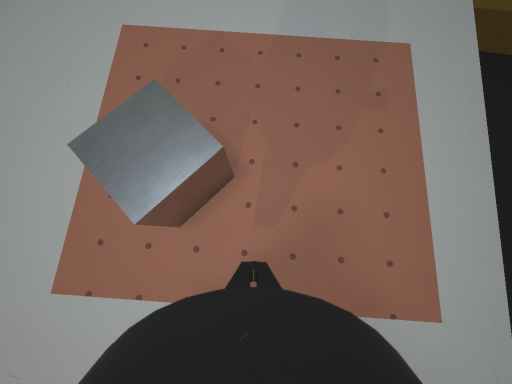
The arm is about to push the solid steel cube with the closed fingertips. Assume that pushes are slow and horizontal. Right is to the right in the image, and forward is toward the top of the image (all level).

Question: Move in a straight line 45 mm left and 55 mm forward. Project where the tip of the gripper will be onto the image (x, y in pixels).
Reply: [195, 188]

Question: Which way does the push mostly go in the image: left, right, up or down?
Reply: up

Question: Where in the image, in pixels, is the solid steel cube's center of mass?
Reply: [169, 164]

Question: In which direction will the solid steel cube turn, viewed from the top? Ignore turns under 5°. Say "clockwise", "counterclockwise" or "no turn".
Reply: no turn
